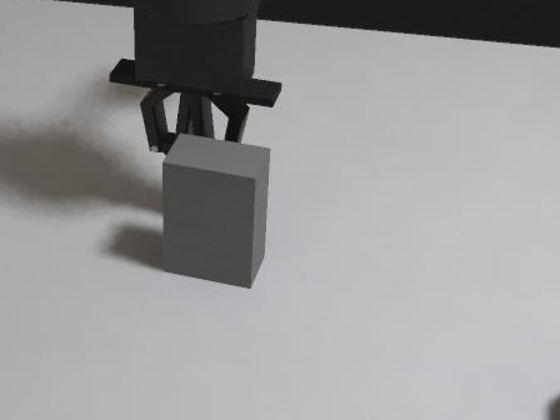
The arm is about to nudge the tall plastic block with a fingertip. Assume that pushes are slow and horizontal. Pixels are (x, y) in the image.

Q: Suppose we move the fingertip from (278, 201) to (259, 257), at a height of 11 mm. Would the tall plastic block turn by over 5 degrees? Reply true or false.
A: true
